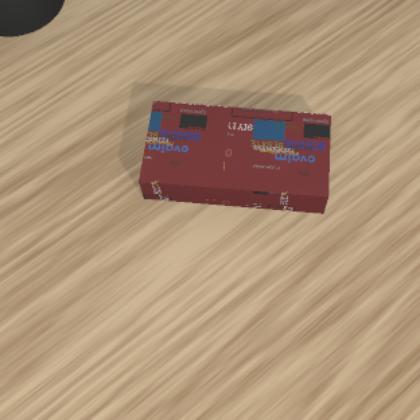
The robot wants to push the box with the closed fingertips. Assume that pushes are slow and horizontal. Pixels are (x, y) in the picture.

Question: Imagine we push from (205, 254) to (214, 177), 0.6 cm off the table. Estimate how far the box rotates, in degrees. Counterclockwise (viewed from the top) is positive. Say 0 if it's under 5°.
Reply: -18

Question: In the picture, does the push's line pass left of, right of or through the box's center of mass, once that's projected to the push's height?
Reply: Left of it

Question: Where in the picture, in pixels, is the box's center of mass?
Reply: (237, 156)

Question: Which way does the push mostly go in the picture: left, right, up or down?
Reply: up
